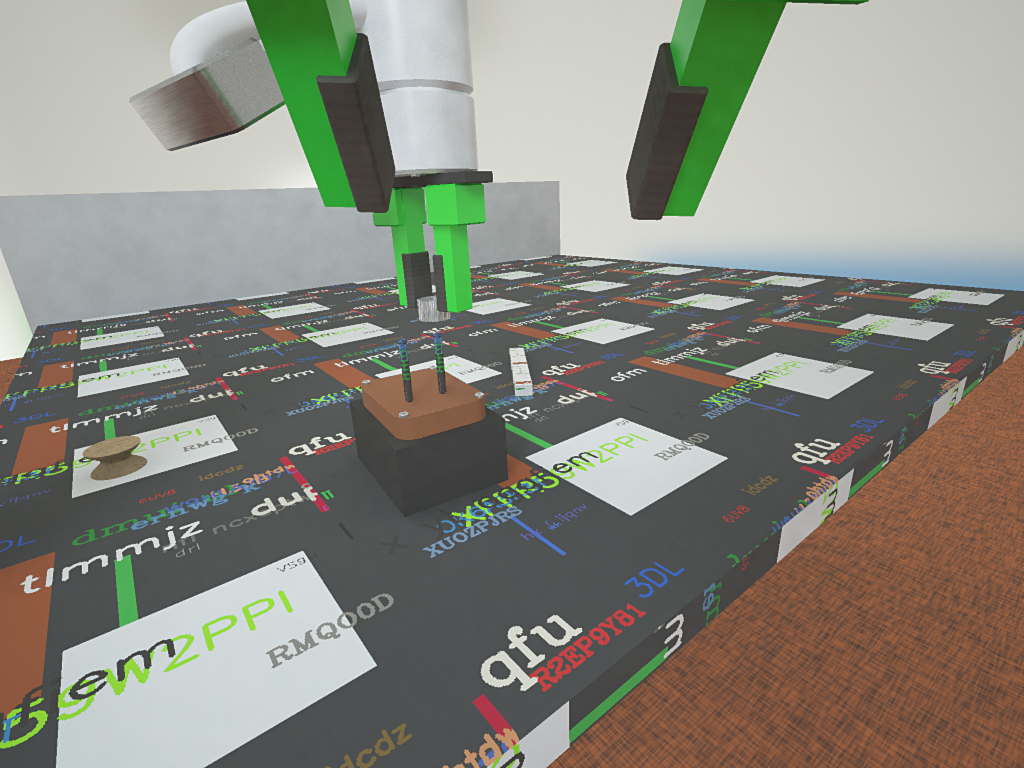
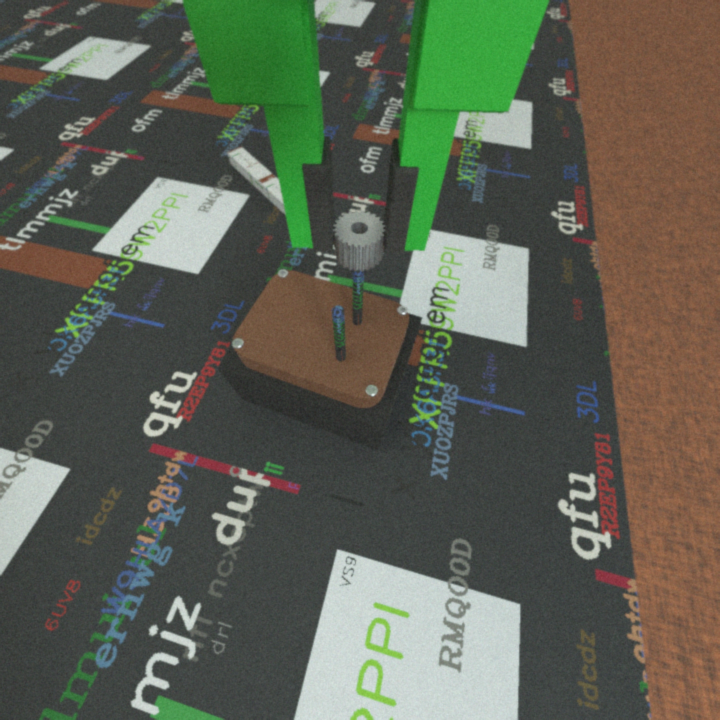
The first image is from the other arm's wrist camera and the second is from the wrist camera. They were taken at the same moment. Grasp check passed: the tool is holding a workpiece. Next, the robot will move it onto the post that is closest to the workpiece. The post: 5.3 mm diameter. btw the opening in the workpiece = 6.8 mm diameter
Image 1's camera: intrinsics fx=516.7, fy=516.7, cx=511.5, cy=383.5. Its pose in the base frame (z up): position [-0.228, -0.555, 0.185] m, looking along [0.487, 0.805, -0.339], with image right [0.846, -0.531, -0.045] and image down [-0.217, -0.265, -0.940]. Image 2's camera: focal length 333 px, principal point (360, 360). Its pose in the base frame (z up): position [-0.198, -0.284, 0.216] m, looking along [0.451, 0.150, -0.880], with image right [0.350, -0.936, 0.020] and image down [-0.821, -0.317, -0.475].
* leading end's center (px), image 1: (435, 318)
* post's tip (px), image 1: (437, 332)
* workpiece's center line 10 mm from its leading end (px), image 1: (433, 303)
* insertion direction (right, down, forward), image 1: [0.05, 0.94, 0.34]
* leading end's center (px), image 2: (358, 253)
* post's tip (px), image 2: (358, 268)
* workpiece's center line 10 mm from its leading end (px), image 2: (359, 234)
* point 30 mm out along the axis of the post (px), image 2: (359, 210)
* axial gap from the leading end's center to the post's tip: 10 mm
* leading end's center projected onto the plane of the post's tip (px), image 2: (358, 269)
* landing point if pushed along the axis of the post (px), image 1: (436, 332)
